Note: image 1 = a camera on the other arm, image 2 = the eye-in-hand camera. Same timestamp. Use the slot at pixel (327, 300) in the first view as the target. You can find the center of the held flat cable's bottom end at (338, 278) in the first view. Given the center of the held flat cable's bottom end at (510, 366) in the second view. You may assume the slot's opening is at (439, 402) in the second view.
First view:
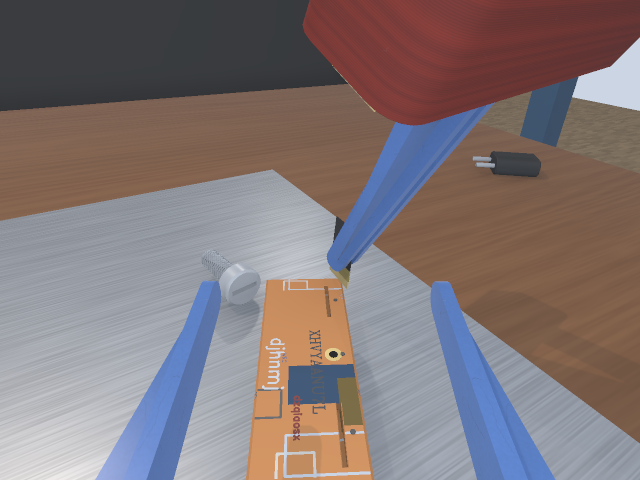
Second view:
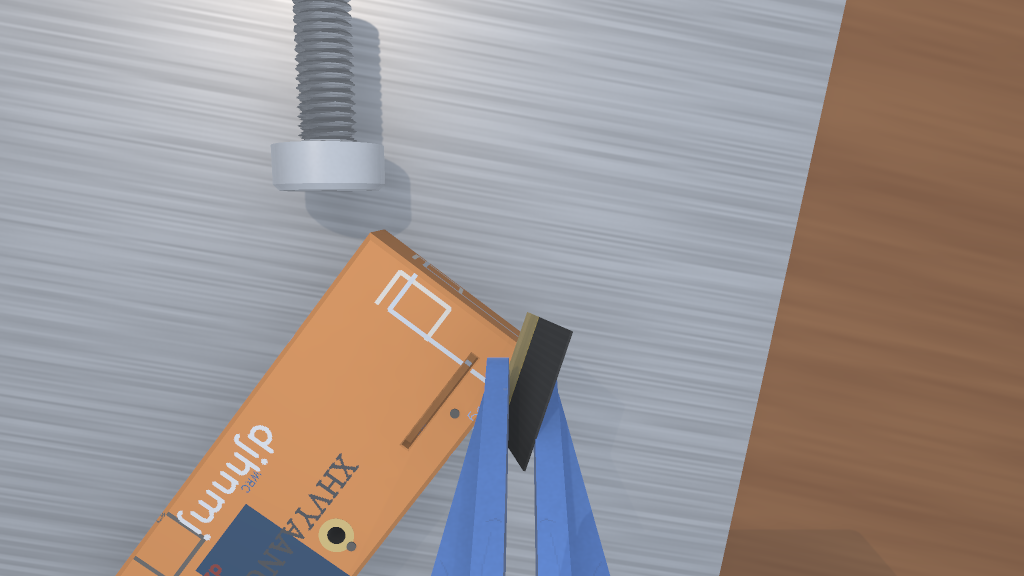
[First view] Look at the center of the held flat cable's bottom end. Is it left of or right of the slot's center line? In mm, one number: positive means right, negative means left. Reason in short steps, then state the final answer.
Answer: Leading end at (338, 278), slot at (327, 300)
Gap along the axis ≈ 2.3 mm
Pushed straight in, it lands at (338, 282)
Its miss has a component of 9.6 px right
Scale that way ≈ 1.89 px/mm
Offset = 9.6 / 1.89 = 5.1 mm
So: +5.1
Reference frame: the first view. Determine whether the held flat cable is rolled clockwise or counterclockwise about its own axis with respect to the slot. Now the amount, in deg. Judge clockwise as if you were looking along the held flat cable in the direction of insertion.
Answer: 18° counterclockwise
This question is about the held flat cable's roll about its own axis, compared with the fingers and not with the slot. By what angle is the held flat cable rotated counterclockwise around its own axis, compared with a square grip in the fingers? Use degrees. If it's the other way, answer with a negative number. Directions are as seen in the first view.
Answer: -19
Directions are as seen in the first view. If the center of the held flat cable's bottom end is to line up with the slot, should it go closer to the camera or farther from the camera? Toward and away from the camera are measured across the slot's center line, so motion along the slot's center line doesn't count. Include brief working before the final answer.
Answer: The first view: leading end at (338, 278), slot at (327, 300)
The second view: leading end at (510, 366), slot at (439, 402)
Let g be the gap along the axis, d the offset away from the first view's camera, and s the offset to the right in the first view
s ≈ 5.1 mm
In the first view it looks 11.8 mm out along the axis: 0.77 g + 0.63 d - 0.01 s = 11.8
In the second view it looks -10.8 mm out along the axis: 0.3 g - 0.85 d + 0.43 s = -10.8
Solving: g = 2.2 mm, d = 16.1 mm
So: closer
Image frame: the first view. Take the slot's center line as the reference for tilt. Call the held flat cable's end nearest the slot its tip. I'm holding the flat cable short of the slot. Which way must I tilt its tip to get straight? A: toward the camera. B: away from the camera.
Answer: B
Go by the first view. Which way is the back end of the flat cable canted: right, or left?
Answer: It's canted right.
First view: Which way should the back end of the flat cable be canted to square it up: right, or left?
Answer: It should be canted left.
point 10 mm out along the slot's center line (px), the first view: (328, 284)
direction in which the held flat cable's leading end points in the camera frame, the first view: [-0.11, 0.93, 0.36]
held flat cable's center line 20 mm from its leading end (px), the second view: (531, 386)
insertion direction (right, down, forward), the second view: [-0.02, -0.12, 0.99]
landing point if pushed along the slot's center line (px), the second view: (509, 363)
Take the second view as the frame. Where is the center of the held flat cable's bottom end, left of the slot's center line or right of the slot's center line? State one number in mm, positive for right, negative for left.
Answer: +13.4
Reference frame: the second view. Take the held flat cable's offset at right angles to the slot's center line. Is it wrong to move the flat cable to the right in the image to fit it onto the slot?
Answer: Yes
